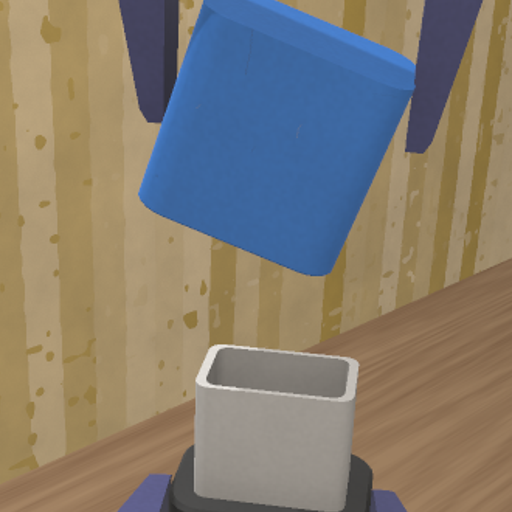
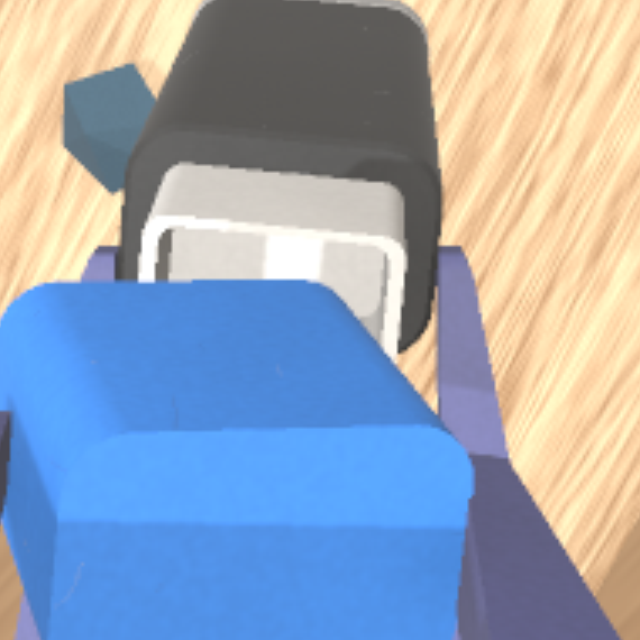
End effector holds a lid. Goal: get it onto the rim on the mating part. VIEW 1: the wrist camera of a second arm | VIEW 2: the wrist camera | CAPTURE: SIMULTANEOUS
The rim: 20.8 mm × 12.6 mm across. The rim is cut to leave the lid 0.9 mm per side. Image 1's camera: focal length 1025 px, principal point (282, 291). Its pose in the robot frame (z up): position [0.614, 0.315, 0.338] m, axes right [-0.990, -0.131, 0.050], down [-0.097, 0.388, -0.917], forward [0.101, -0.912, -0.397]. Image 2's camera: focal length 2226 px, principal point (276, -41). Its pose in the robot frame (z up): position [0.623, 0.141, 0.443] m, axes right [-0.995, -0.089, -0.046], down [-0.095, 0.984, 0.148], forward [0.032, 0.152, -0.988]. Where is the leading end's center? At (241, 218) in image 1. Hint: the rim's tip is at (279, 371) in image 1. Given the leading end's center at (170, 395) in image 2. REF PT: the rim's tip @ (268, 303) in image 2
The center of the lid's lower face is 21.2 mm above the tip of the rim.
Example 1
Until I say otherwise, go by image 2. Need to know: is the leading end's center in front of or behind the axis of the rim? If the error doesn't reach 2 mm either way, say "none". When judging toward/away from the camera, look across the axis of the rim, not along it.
none

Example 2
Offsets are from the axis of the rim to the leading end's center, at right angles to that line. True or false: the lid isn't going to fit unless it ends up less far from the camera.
True

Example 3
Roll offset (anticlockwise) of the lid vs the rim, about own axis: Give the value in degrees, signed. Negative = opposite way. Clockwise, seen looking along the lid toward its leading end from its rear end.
0

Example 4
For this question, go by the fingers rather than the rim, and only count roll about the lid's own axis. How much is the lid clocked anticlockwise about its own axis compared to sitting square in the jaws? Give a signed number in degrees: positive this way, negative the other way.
0

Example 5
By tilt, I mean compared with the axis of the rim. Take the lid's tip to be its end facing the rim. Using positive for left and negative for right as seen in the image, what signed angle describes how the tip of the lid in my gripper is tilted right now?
19°

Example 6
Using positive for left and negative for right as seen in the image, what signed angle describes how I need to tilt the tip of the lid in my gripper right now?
-19°

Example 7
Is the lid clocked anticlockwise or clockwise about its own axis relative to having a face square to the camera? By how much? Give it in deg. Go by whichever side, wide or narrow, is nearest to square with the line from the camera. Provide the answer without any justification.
clockwise, 32°
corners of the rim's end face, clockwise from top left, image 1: (211, 343), (359, 358), (353, 403), (192, 385)
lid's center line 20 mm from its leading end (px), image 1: (299, 72)
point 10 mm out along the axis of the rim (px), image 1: (282, 303)
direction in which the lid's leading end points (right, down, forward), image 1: [-0.36, 0.82, 0.45]
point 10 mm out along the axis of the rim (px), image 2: (262, 344)
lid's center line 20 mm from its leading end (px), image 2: (244, 527)
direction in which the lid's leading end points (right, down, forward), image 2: [-0.27, -0.22, 0.94]
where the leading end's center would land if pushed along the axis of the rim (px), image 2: (196, 302)
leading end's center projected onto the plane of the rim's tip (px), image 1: (236, 369)

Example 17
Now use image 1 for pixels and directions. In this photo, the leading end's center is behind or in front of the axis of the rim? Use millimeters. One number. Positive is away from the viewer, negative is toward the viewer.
+0.2
